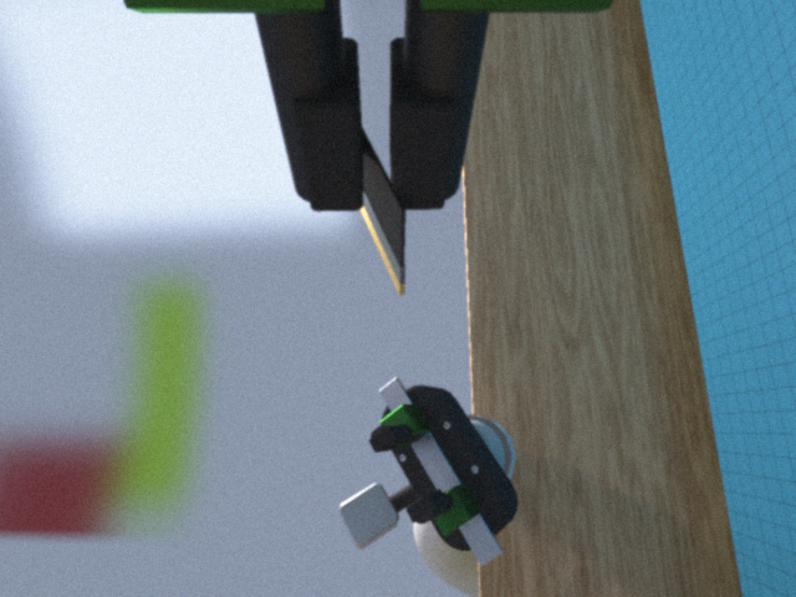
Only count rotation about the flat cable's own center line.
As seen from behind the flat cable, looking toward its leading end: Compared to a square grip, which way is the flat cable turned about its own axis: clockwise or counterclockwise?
Counterclockwise
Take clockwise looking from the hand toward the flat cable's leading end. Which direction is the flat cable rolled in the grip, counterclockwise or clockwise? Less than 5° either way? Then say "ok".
Counterclockwise
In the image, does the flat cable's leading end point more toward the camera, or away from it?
Away
